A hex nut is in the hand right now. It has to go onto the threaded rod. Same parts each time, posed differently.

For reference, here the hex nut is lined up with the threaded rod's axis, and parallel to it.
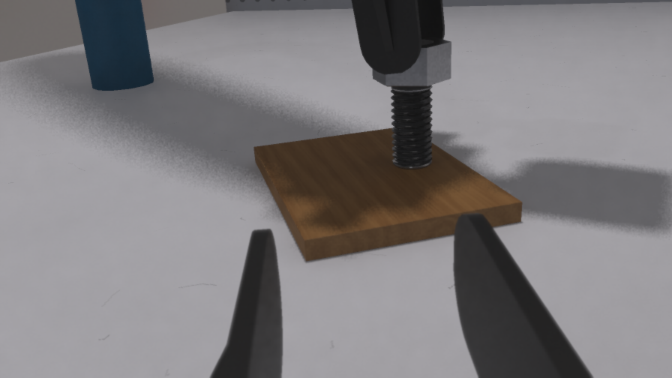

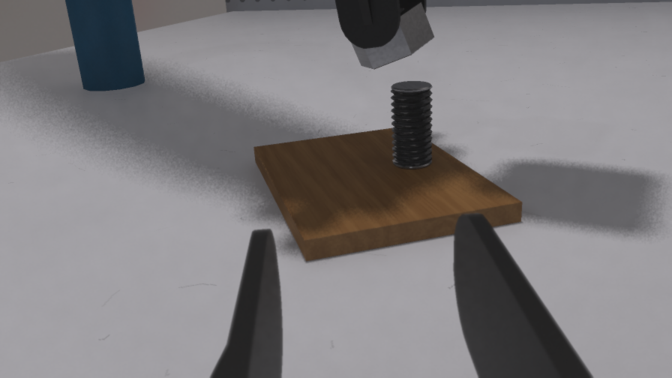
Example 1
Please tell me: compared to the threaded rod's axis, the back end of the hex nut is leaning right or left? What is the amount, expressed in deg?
left, 21.0°

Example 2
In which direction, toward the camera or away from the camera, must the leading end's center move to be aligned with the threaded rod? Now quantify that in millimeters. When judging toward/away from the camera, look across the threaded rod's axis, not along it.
toward, 0.1 mm

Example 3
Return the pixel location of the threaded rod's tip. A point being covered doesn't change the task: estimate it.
[411, 84]

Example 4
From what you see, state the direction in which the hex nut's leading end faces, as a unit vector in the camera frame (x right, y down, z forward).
[0.42, 0.84, 0.35]

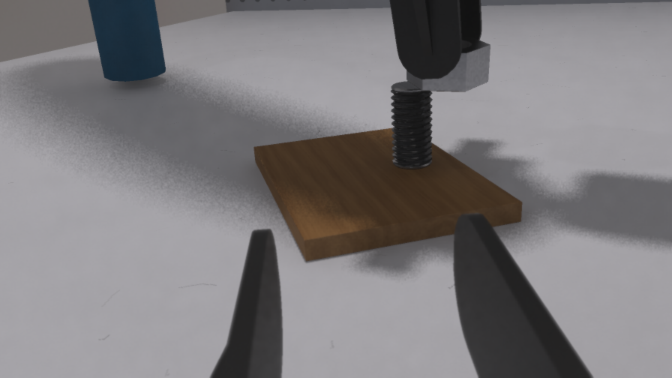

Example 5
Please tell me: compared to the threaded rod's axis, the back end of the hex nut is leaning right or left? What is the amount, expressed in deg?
right, 1.2°

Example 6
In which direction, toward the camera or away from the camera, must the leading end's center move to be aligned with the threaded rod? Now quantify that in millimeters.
away, 4.7 mm

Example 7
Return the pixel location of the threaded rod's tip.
[411, 84]

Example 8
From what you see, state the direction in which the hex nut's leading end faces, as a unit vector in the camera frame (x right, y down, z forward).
[0.05, 0.90, 0.43]

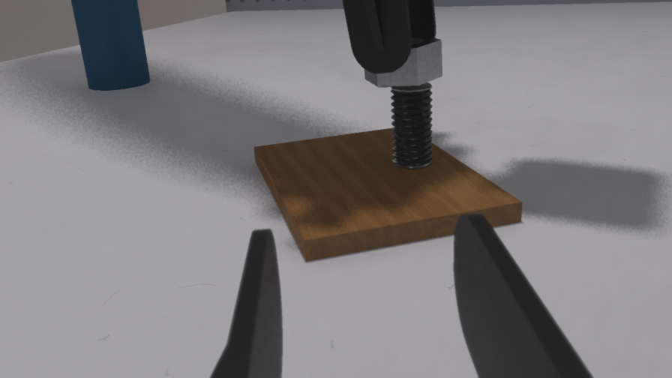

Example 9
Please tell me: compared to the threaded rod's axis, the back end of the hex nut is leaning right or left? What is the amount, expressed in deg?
left, 2.2°

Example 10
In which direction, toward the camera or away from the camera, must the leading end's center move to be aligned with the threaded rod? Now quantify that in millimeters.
toward, 0.9 mm

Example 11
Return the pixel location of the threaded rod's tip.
[411, 84]

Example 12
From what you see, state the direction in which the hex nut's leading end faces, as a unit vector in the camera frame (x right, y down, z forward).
[0.10, 0.91, 0.39]

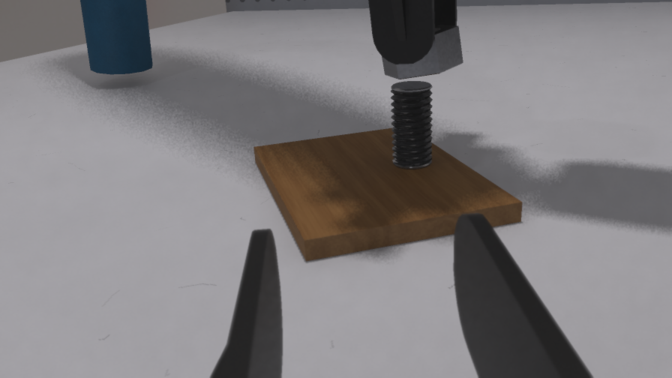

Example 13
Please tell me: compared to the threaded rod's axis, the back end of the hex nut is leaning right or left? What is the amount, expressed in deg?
left, 8.1°

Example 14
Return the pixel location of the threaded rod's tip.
[411, 84]

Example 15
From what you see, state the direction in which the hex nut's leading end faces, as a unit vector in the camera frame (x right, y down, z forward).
[0.20, 0.92, 0.34]

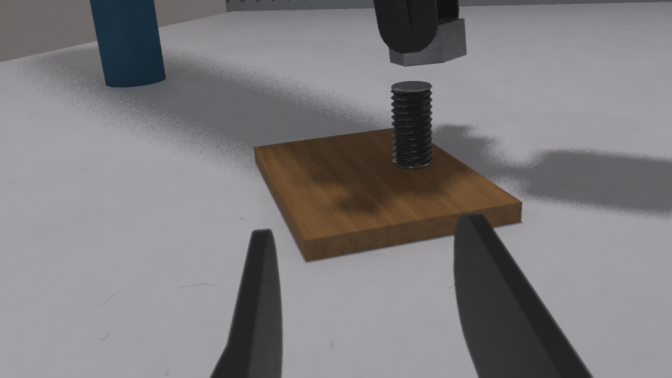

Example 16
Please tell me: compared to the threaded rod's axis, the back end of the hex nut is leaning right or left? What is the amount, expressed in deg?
left, 4.8°

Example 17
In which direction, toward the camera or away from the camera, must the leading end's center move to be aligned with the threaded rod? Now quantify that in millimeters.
toward, 9.4 mm

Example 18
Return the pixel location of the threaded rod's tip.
[411, 84]

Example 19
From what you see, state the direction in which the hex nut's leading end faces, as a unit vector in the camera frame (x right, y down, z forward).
[0.14, 0.93, 0.33]

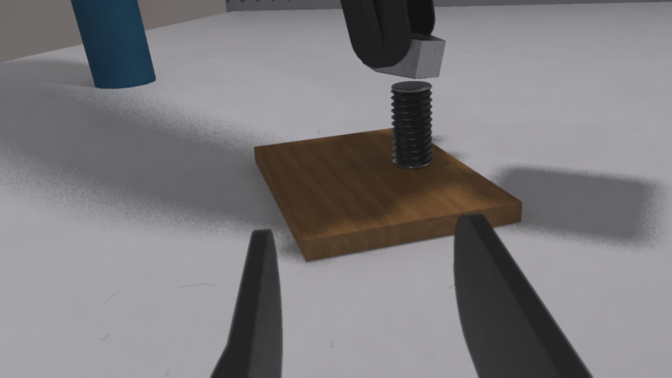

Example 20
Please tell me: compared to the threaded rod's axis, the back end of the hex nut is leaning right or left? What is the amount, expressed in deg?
right, 11.1°

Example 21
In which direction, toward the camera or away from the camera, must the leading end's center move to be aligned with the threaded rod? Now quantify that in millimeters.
toward, 1.3 mm

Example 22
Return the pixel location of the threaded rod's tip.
[411, 84]

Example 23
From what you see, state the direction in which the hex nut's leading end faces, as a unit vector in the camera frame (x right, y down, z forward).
[-0.14, 0.92, 0.36]

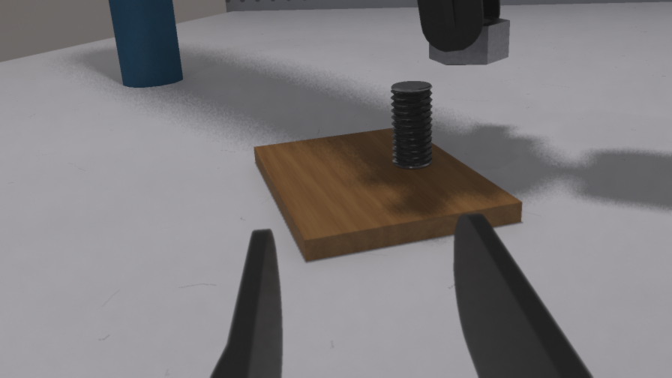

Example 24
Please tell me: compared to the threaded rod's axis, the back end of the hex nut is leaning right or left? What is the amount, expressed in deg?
left, 0.2°

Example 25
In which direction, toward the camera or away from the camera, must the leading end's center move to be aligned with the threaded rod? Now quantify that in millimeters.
toward, 8.5 mm

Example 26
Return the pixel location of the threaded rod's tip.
[411, 84]

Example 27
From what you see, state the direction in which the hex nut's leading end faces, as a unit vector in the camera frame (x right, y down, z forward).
[0.06, 0.92, 0.38]
